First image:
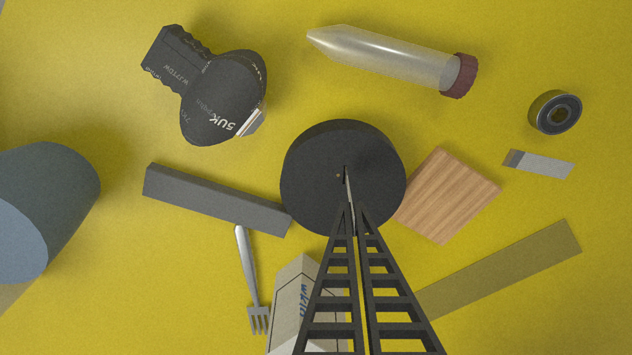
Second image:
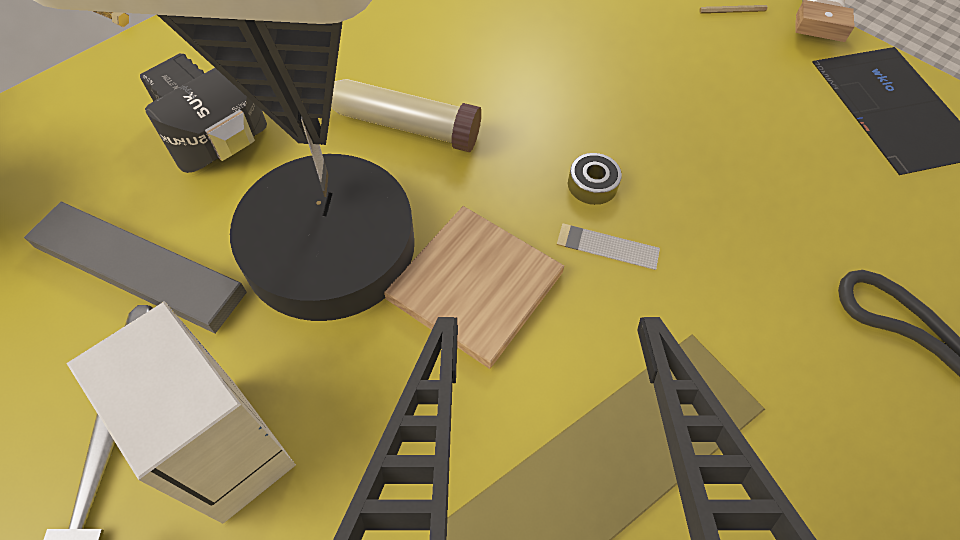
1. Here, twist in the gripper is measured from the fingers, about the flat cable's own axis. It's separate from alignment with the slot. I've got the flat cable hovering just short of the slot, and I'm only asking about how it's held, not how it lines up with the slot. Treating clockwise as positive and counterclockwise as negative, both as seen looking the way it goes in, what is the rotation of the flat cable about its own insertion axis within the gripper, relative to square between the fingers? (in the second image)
-6°

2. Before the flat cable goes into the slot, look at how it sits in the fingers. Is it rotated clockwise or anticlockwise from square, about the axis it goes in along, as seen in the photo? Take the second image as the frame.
It's rotated anticlockwise from square.

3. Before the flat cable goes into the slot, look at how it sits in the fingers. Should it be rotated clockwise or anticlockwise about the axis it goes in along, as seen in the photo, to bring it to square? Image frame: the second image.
It should be rotated clockwise.

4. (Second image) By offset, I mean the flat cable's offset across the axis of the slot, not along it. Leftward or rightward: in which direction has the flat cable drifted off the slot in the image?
Rightward

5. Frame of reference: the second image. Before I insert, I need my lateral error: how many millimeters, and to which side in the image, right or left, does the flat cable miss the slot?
1.7 mm, right

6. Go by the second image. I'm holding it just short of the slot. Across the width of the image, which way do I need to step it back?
To the left.

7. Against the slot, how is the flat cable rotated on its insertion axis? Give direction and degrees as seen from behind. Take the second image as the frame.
Anticlockwise 7°

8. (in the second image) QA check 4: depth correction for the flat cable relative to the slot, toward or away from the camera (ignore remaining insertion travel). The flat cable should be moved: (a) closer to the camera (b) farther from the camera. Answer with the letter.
a
